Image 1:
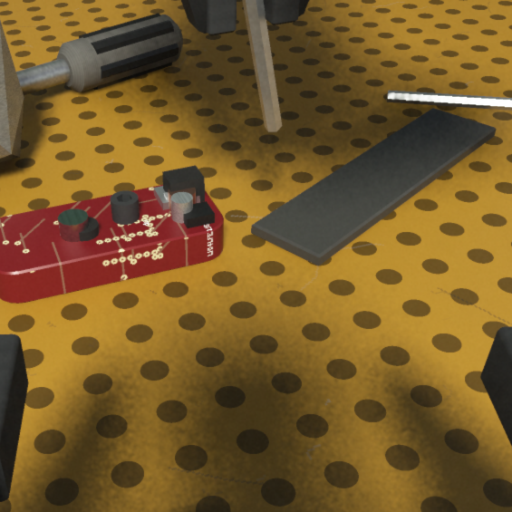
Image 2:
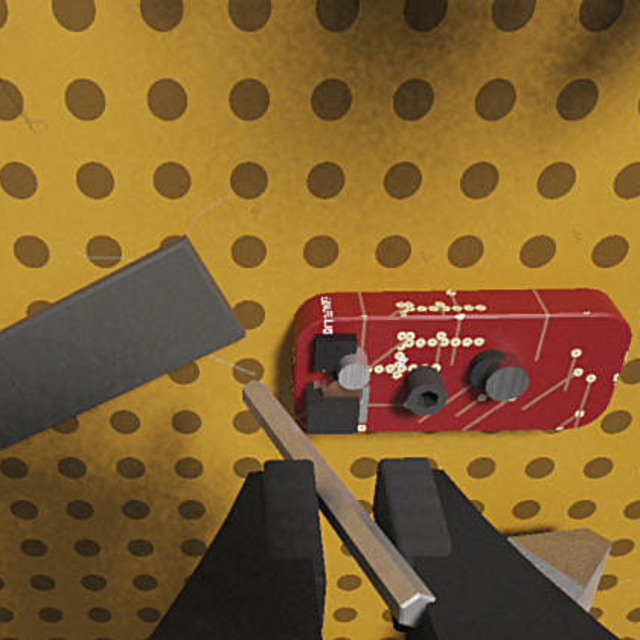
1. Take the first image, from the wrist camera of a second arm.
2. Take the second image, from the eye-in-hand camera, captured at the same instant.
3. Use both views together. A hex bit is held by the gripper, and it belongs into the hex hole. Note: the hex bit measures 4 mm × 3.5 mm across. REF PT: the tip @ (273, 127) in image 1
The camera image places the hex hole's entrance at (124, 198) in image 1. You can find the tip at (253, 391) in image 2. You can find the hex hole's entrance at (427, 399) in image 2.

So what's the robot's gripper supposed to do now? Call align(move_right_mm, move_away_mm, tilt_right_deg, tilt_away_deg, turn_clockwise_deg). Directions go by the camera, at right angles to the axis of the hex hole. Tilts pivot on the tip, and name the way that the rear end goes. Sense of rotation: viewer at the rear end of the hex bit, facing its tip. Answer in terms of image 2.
align(27.7, 25.0, -18, 9, 0)

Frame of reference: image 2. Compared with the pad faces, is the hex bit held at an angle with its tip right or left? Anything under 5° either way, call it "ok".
left
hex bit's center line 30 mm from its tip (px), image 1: (255, 16)
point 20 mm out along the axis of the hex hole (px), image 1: (118, 126)
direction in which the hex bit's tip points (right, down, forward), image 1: [0.24, 0.51, 0.82]
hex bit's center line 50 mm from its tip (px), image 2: (403, 592)
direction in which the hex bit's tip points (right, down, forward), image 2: [-0.27, -0.45, 0.85]
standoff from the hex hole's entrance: 22 mm
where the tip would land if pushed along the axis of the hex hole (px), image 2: (251, 313)
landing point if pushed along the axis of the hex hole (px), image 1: (268, 210)

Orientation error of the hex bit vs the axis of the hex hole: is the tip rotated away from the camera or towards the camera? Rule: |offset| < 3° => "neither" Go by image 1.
away

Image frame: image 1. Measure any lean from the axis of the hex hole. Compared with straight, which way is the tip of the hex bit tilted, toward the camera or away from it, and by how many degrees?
Away from the camera, 17°
